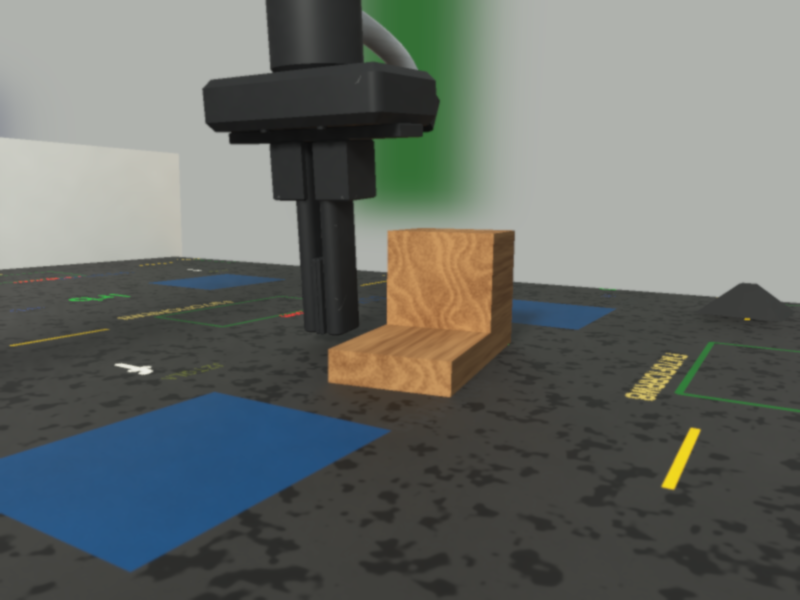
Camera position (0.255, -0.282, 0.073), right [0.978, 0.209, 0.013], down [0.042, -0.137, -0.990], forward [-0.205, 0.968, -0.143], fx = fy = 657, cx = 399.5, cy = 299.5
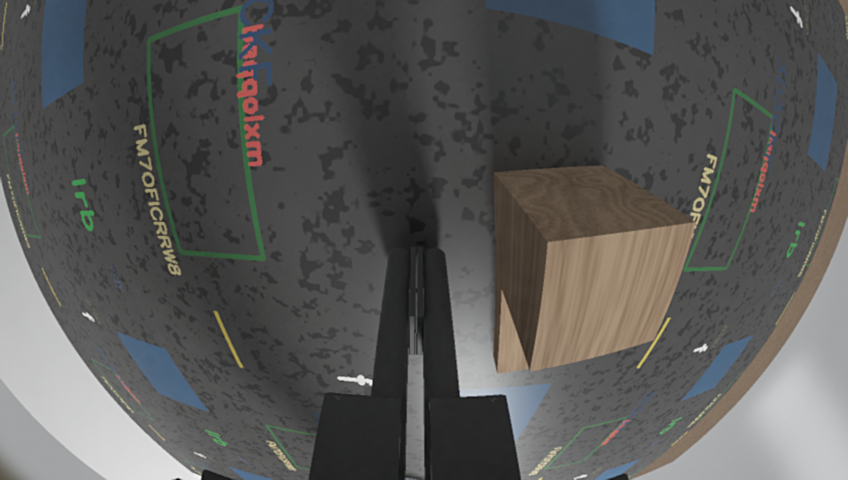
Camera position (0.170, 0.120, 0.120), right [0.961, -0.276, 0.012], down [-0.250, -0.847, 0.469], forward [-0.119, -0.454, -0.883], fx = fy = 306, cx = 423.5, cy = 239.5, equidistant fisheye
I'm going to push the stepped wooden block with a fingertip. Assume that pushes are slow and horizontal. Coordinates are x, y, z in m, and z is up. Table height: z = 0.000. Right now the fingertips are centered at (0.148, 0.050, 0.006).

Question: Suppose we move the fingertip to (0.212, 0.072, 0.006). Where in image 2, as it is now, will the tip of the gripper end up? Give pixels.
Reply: (551, 183)

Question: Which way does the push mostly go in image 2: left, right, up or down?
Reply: right

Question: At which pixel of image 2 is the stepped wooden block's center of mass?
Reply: (568, 273)

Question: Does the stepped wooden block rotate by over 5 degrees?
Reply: Yes

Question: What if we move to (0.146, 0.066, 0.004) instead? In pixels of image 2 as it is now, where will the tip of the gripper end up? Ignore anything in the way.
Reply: (402, 233)

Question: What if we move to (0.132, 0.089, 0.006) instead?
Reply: (351, 196)

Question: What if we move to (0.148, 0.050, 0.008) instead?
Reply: (416, 268)

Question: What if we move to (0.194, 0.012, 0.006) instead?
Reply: (525, 304)

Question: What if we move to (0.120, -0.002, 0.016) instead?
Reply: (394, 366)

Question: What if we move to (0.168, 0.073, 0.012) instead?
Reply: (449, 214)

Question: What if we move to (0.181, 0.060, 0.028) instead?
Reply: (497, 254)
